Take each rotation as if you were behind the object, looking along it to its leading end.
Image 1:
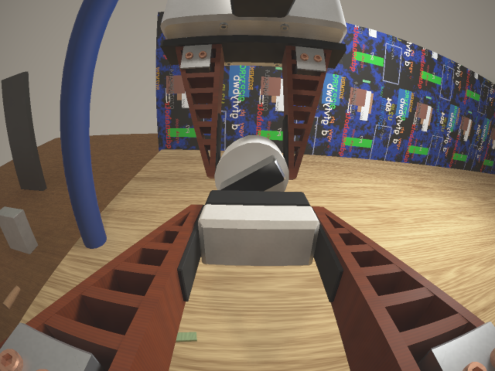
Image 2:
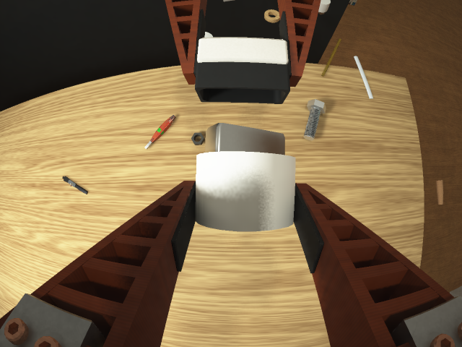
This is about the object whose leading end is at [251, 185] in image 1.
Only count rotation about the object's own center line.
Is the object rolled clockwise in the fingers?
Yes
